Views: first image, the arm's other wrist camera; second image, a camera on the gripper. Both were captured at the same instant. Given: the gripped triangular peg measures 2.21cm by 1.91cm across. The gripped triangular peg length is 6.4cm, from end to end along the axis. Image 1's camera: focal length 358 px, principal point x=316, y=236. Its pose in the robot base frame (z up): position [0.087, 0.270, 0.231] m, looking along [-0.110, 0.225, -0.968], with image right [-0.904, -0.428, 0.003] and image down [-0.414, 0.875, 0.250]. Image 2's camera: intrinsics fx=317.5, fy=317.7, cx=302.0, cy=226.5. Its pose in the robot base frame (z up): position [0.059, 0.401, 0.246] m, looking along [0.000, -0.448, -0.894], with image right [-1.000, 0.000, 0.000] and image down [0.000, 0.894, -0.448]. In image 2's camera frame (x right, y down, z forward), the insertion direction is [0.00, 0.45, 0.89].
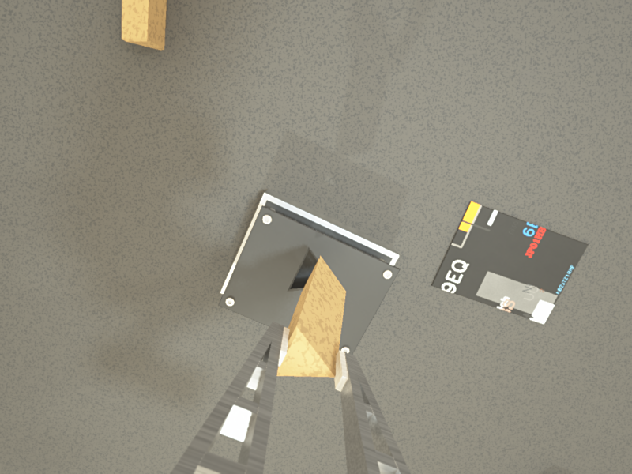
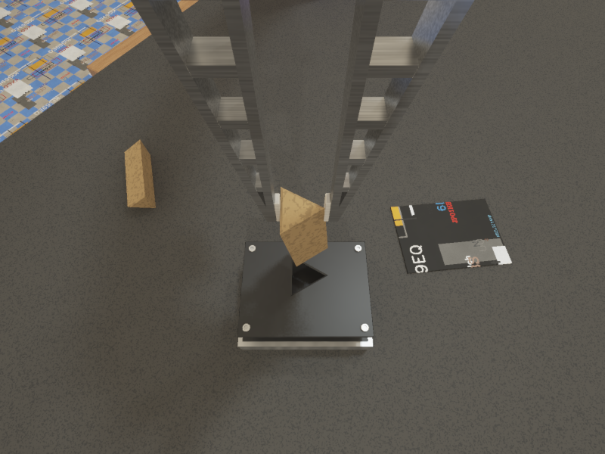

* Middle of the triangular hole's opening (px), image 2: x=303, y=275
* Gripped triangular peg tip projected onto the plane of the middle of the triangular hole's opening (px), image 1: x=322, y=263
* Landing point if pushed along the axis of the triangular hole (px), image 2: x=306, y=262
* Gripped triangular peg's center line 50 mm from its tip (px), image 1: x=306, y=337
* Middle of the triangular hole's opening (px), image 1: x=311, y=275
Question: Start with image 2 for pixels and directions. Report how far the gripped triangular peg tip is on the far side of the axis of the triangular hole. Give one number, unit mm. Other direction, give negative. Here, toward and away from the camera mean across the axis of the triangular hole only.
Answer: 9
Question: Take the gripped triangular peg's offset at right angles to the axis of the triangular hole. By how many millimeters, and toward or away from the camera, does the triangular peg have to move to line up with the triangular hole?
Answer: 9 mm toward the camera.
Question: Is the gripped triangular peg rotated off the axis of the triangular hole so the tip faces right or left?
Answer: Right
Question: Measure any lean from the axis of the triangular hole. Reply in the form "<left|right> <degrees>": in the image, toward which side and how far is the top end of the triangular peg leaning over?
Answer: left 5
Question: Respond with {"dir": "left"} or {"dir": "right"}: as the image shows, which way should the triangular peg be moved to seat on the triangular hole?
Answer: {"dir": "left"}
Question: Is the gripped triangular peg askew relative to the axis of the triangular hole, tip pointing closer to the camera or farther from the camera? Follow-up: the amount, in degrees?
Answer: Farther, 7°
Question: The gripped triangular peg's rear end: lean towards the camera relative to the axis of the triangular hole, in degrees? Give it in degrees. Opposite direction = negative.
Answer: 7
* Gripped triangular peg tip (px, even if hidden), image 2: x=307, y=249
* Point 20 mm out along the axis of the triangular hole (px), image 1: x=310, y=289
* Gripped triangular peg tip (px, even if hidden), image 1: x=322, y=278
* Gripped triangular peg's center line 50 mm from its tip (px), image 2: x=298, y=220
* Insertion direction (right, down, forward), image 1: [0.00, -0.25, 0.97]
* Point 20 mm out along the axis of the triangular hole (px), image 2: x=303, y=265
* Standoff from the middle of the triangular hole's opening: 24 mm
